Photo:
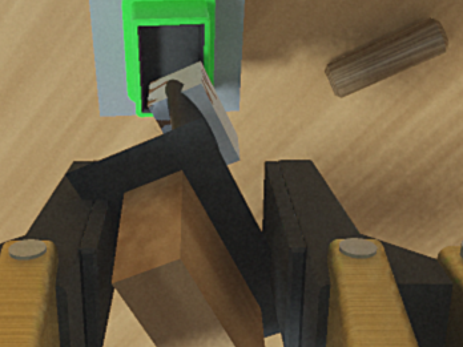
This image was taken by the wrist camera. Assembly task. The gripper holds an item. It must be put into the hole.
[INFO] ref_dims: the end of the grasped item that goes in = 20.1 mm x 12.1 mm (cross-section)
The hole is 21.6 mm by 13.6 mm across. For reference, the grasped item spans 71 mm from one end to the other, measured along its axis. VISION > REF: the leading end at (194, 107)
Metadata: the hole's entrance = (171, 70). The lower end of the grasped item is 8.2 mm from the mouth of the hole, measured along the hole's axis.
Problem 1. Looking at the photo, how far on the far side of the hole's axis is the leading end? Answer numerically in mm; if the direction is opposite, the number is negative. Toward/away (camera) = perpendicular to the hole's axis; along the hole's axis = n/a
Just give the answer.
5.4
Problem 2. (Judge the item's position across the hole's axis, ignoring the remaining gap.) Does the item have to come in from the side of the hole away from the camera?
Yes
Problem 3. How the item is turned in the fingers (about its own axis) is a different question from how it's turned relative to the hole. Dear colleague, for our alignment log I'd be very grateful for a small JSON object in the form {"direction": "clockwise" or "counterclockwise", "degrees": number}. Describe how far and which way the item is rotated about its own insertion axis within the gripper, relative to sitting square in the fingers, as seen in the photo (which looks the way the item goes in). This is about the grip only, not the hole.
{"direction": "counterclockwise", "degrees": 25}
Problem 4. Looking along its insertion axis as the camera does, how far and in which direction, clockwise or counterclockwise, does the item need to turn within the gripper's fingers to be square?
It needs to turn 25° clockwise in the fingers.
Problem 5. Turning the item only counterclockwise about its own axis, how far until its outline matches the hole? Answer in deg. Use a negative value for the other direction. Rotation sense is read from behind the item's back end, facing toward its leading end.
-25
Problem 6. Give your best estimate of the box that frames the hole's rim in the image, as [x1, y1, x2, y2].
[139, 26, 201, 111]
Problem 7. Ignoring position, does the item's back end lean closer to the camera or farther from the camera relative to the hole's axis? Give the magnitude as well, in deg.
Closer, 5 degrees
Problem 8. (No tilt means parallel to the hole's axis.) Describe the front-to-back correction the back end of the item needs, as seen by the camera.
Leaning away from the camera
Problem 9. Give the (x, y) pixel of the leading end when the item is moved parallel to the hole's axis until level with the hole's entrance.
(192, 88)
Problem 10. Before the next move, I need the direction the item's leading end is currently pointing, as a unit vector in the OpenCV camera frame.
[-0.01, -0.53, 0.85]
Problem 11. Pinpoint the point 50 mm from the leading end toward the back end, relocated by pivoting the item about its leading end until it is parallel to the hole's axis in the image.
(218, 269)
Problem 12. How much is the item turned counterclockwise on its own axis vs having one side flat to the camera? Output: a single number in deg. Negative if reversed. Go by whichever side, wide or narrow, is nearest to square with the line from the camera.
24
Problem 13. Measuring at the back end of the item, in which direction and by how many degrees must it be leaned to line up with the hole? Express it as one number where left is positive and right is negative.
-4°
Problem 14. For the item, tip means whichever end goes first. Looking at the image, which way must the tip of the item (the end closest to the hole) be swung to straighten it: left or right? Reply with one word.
left
